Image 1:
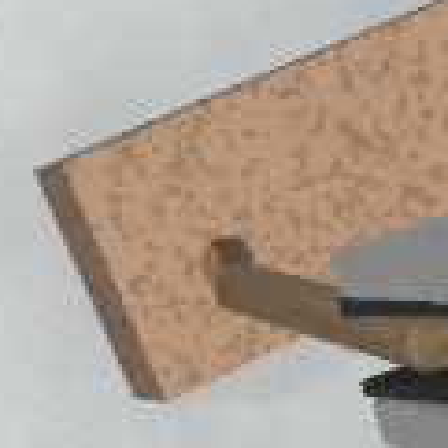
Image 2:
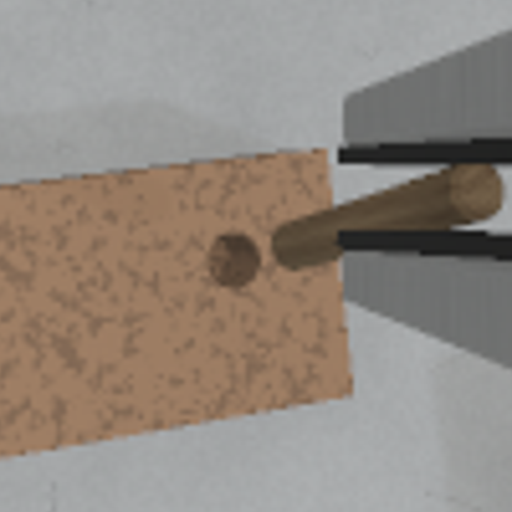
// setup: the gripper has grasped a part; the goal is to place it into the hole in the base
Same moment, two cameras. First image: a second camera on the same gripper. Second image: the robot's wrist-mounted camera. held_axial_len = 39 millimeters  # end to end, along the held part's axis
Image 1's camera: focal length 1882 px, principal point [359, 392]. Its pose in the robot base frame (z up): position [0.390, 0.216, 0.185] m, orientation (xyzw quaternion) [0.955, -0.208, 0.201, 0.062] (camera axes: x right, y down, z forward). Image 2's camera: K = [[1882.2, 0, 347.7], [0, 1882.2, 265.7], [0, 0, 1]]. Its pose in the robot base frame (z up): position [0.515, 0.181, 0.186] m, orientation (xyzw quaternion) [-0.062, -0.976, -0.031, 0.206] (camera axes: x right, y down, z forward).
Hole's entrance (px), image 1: [228, 264]
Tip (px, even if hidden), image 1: [234, 286]
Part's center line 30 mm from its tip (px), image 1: [381, 328]
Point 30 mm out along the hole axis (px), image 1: [351, 254]
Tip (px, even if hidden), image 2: [291, 246]
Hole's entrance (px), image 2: [233, 260]
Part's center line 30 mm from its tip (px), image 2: [427, 205]
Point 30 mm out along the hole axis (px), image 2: [358, 271]
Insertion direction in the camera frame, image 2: [-0.41, -0.04, 0.91]
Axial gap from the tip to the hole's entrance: 8.1 mm
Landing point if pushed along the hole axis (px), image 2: [261, 244]
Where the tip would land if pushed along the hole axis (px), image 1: [206, 287]
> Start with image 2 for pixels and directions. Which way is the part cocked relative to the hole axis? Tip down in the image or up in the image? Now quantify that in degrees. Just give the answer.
Down, 7.8°
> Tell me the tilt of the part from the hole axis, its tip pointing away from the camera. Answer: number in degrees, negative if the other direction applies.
1.1
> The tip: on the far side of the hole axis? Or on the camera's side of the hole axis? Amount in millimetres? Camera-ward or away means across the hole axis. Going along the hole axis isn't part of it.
Far side, 2.7 mm
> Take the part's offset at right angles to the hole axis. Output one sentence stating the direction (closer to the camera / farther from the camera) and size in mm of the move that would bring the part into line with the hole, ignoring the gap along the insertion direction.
Move it 2.7 mm closer to the camera.
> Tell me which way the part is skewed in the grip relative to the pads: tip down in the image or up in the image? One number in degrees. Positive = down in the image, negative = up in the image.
7.9
